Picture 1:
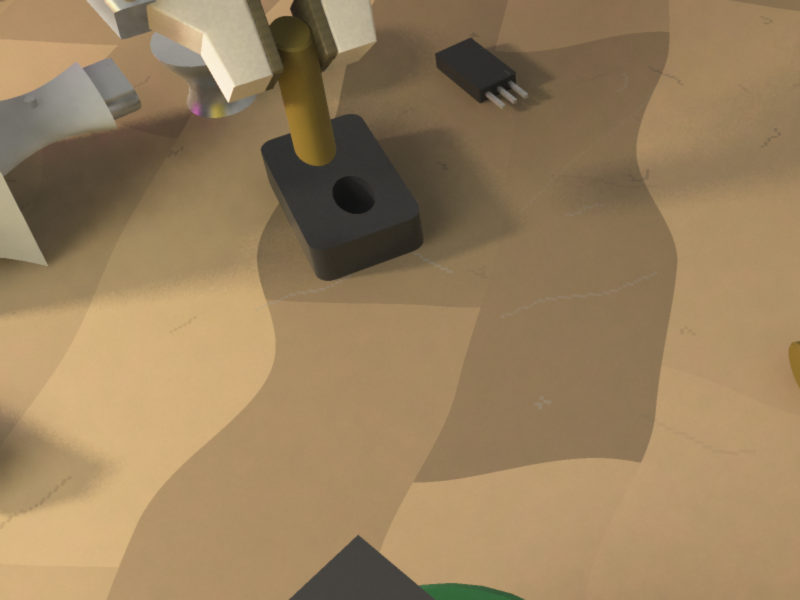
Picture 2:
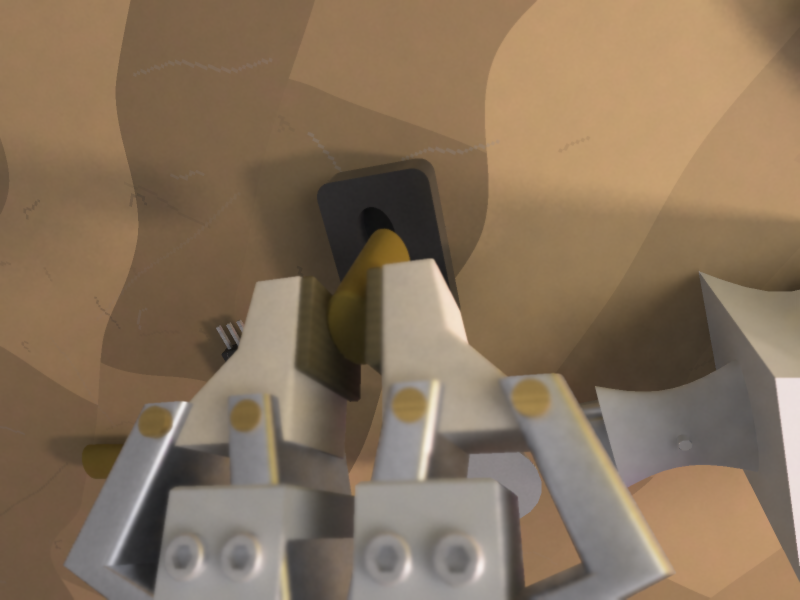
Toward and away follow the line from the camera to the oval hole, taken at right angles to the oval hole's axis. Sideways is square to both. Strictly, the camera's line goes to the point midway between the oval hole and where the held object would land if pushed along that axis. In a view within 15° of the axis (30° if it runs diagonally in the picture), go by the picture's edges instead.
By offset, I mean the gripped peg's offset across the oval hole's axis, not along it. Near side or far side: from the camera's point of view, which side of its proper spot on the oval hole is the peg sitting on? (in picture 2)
Near side
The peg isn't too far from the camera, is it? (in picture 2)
No, it isn't.
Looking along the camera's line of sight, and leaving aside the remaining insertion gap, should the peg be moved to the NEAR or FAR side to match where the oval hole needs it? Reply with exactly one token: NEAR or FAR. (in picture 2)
FAR
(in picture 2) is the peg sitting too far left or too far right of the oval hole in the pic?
too far right
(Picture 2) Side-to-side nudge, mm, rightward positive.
-4.8 mm
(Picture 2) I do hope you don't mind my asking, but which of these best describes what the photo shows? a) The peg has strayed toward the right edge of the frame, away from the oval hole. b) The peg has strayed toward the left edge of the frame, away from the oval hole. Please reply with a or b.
a
